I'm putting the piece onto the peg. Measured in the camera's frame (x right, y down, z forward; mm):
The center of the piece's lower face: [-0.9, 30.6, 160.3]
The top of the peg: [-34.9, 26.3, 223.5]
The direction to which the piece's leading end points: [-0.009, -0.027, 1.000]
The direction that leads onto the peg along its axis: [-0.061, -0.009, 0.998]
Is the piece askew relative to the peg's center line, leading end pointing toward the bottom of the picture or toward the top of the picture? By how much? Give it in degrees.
up, 1 deg

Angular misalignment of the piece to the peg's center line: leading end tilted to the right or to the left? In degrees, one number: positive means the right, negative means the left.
+3

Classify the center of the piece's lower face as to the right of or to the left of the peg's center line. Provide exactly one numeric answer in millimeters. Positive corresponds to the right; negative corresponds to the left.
+30.1

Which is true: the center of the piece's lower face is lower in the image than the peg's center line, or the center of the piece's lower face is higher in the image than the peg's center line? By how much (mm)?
lower, 3.8 mm
